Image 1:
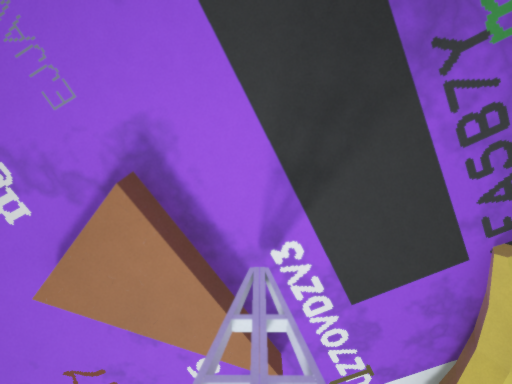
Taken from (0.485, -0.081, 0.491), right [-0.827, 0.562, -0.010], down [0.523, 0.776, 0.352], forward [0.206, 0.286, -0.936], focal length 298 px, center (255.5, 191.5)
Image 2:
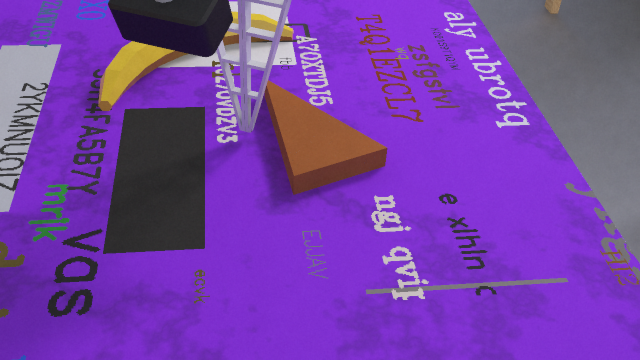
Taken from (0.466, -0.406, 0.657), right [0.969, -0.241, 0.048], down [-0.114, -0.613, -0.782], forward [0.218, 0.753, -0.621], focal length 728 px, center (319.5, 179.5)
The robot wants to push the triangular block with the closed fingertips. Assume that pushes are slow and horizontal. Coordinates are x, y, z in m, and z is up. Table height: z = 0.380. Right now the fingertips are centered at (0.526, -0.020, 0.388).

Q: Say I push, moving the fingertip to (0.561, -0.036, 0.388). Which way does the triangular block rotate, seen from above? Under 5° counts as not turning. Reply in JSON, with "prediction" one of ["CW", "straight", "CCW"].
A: {"prediction": "straight"}

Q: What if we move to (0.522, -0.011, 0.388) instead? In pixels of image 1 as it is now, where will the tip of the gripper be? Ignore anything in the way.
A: (280, 281)

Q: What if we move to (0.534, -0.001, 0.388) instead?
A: (270, 310)

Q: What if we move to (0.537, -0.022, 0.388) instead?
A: (235, 279)
